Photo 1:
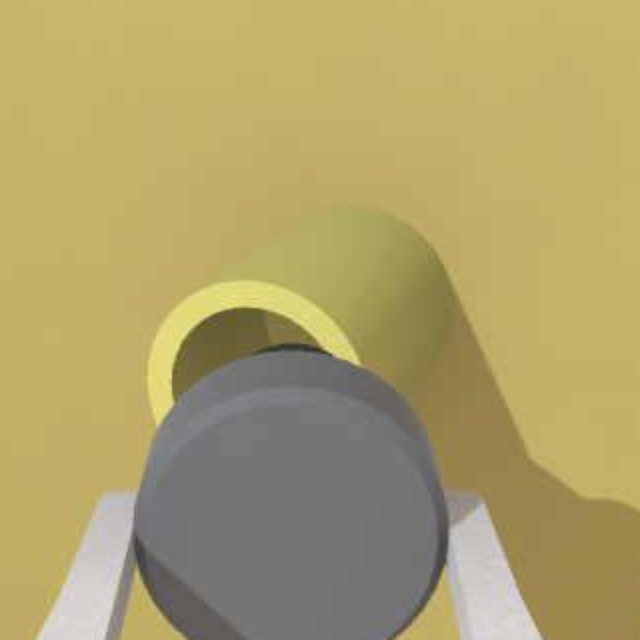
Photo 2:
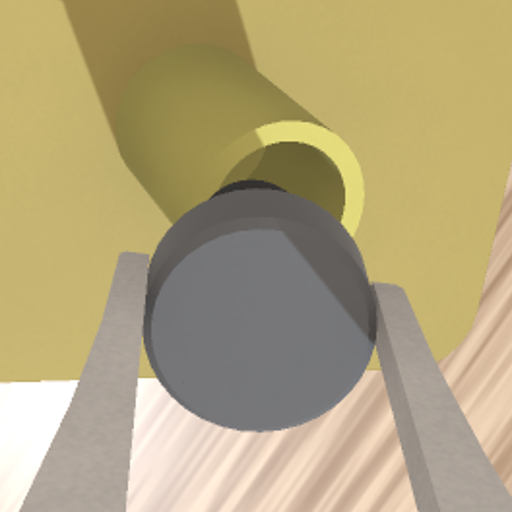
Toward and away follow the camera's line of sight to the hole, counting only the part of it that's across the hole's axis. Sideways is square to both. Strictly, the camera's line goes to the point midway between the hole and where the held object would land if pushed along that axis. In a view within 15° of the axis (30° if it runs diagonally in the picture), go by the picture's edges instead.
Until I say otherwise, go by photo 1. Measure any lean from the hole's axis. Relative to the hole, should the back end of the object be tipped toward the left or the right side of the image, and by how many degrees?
Toward the left side, 20 degrees
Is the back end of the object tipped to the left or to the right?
right
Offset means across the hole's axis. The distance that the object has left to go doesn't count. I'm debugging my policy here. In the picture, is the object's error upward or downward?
Upward
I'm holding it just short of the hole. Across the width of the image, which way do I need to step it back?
To the left.
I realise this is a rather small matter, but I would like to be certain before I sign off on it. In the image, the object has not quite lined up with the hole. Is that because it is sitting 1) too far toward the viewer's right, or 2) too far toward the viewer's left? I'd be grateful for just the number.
1
